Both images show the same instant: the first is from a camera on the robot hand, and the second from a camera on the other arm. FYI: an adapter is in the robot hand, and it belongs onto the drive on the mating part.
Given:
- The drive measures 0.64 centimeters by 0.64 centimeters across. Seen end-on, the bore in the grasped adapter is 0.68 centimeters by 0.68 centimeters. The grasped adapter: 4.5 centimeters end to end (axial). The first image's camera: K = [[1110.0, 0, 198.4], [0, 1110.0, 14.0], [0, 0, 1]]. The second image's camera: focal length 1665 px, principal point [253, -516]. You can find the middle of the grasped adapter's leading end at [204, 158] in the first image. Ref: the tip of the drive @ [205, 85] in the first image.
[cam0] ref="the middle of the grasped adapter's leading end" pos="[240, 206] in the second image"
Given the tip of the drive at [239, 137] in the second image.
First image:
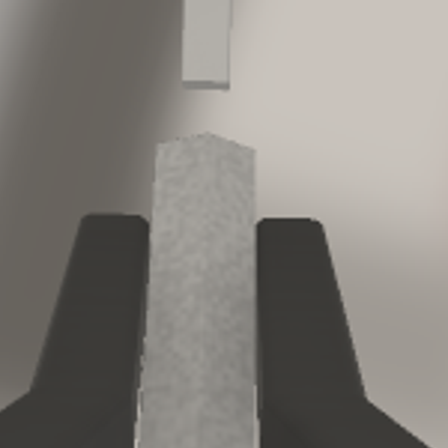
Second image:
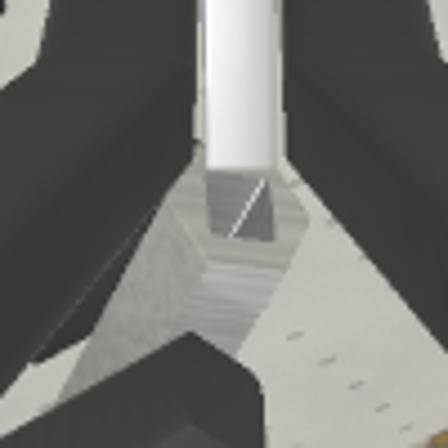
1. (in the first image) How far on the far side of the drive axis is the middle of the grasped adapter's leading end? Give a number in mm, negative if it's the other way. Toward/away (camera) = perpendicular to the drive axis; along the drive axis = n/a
0.0
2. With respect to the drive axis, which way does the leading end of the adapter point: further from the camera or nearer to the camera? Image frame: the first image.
further
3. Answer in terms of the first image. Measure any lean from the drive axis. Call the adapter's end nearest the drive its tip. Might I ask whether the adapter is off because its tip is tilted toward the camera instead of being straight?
No
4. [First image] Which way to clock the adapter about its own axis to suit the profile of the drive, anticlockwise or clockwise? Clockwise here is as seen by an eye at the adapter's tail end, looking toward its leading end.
anticlockwise
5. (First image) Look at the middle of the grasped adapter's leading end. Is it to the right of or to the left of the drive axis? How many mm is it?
0.0 mm
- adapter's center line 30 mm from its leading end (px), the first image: [197, 386]
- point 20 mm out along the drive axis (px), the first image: [202, 236]
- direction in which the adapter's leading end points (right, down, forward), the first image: [0.03, -0.82, 0.57]
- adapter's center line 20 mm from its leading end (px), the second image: [170, 327]
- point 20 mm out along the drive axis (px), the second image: [240, 273]
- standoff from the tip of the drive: 9.9 mm
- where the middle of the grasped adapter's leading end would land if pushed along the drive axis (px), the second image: [239, 137]
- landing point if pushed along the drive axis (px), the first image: [205, 85]
